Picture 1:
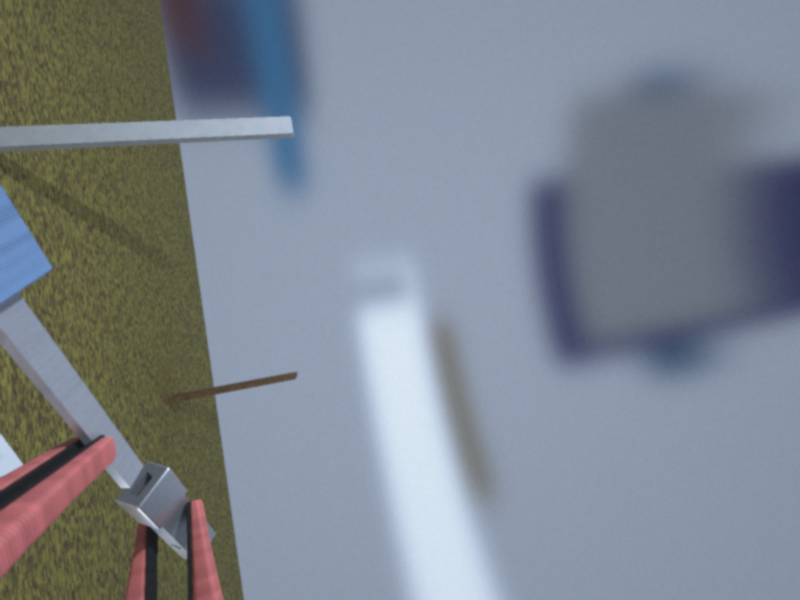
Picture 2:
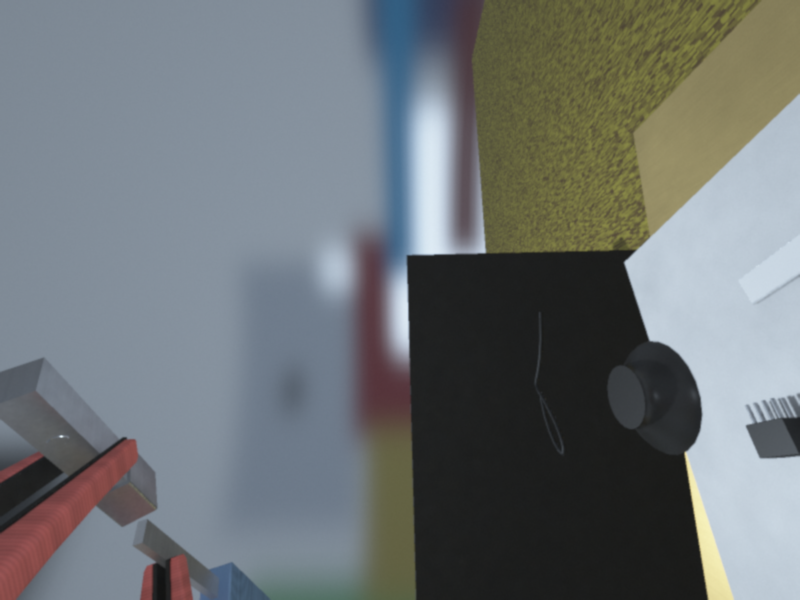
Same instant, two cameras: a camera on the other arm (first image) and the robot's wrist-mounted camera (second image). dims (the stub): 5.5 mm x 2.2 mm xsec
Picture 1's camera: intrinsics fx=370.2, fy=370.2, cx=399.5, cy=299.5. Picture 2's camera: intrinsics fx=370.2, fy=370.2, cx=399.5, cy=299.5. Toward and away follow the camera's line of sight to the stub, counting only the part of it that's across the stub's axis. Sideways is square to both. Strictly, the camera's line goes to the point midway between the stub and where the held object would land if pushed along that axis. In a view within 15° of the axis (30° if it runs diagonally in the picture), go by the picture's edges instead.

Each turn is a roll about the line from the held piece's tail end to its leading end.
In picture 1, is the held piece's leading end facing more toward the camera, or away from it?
Toward

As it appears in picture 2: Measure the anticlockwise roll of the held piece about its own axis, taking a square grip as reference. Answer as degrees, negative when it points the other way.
31
